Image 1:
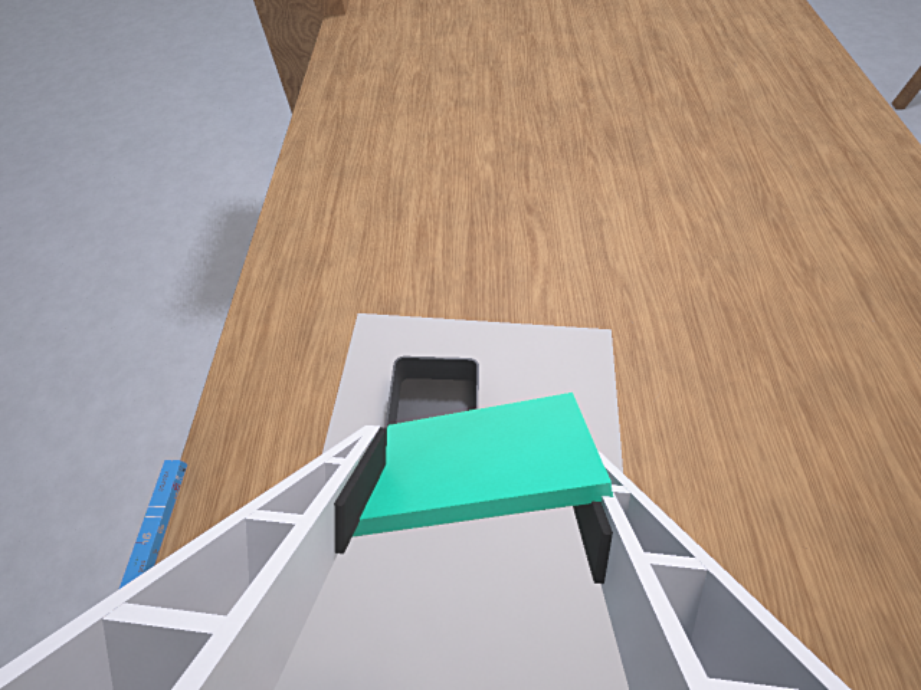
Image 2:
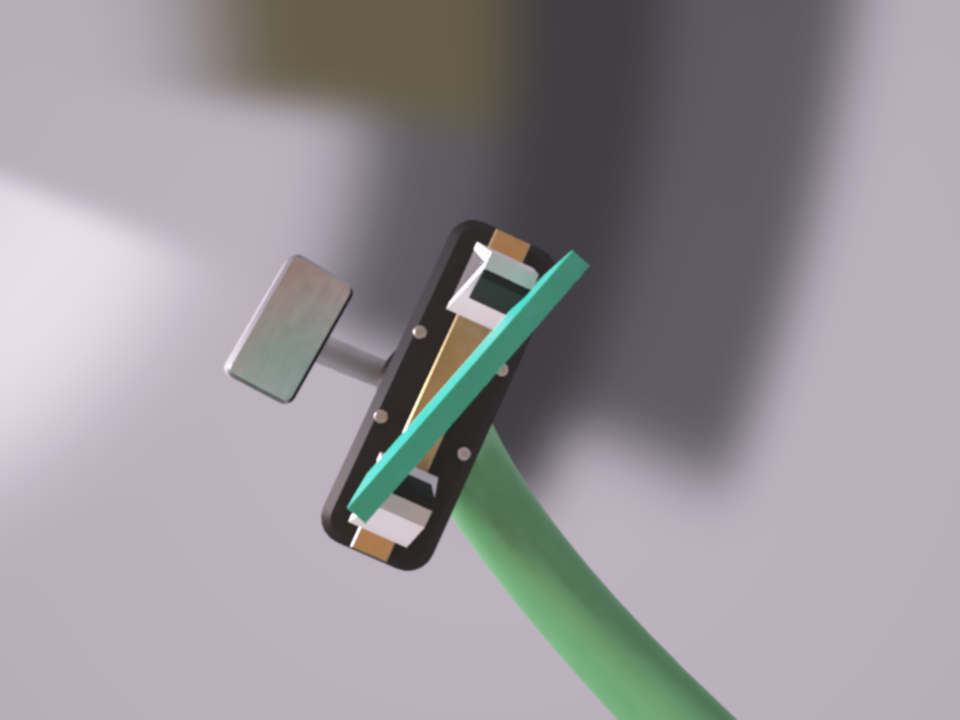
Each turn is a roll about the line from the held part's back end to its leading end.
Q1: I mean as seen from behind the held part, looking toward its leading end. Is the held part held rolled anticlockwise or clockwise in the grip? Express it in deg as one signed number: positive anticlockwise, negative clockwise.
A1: 17
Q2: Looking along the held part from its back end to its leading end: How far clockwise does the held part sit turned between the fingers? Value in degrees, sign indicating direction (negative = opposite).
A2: -17
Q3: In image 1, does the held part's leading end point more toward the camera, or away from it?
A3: Away
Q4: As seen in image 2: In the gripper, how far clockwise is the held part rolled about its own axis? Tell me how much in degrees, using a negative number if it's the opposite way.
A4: 17
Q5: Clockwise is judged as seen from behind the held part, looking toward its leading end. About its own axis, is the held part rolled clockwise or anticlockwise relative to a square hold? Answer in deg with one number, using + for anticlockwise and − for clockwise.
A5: 17
